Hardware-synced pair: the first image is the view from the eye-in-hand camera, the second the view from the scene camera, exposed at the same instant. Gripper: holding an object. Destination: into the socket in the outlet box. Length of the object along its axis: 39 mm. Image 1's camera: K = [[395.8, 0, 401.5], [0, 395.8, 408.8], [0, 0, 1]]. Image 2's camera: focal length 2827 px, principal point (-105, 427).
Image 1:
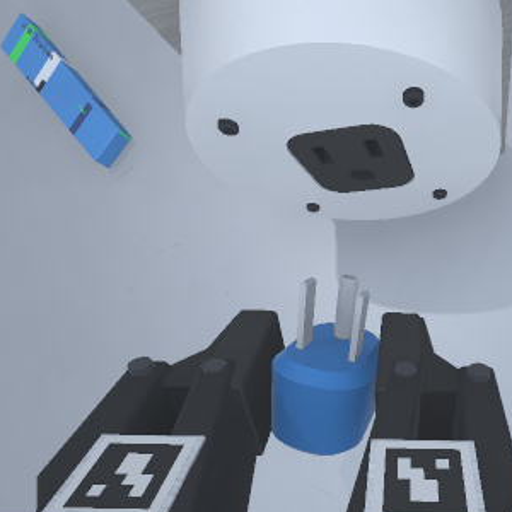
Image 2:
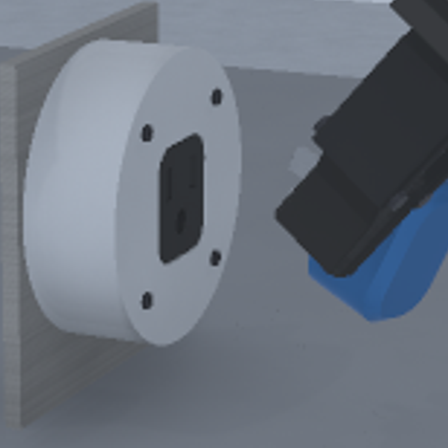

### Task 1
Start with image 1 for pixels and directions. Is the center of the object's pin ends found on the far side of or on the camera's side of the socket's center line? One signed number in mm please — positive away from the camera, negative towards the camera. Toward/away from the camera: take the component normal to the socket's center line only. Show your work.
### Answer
Image 1: tip at (342, 281), socket at (355, 164)
Image 2: tip at (301, 172), socket at (182, 198)
Let g be the gap along the axis, d the offset away from image 1's camera, and s the offset to the right in image 1
s ≈ -3.5 mm
In image 1 it looks 23.4 mm out along the axis: 0.89 g + 0.45 d + 0.01 s = 23.4
In image 2 it looks -9.5 mm across the axis (down is positive): 1.0 d + 0.04 s = -9.5
Solving: g = 31.1 mm, d = -9.4 mm
Final answer: -9.4
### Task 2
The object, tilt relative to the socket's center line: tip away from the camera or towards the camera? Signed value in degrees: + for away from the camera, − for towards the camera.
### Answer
-27
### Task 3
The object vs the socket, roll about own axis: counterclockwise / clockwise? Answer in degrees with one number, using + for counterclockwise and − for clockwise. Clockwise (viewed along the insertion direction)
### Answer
-5
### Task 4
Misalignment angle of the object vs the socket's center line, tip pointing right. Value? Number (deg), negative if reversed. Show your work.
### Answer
Tip at (342, 281)
30 mm back along its center line: (330, 393)
If it were straight, that would be at (345, 410)
The difference has a component of 16.6 px left
At about 3.97 px/mm, that's 16.6 / 3.97 = 4.2 mm
Its back end leans asin(4.2 / 30) = 8° that way, so its tip points right
Final answer: +8
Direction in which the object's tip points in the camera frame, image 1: [0.19, -0.85, -0.50]
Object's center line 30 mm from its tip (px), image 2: (394, 239)
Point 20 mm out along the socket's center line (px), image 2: (258, 207)
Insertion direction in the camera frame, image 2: [-0.86, -0.15, 0.48]
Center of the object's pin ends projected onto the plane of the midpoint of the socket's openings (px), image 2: (181, 159)
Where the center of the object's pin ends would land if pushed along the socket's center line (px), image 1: (339, 142)
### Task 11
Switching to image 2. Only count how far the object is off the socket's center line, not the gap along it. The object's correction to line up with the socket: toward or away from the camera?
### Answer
Away
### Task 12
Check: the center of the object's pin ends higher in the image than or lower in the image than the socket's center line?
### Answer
Higher
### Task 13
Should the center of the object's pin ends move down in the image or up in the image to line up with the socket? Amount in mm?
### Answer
Down, 9.5 mm
